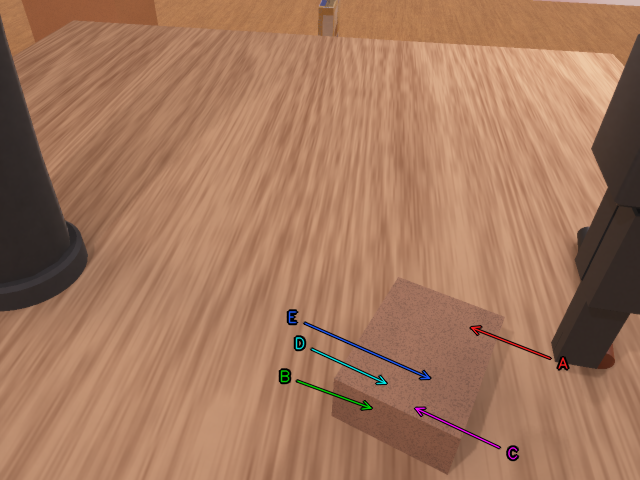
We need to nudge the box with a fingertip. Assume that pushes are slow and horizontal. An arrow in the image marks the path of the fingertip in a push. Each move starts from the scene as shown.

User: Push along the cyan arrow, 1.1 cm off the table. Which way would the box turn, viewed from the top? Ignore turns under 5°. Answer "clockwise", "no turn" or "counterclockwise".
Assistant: counterclockwise

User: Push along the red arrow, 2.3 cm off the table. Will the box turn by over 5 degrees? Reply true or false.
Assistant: true

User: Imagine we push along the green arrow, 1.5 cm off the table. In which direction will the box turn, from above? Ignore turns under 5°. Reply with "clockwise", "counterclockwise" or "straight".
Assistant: counterclockwise
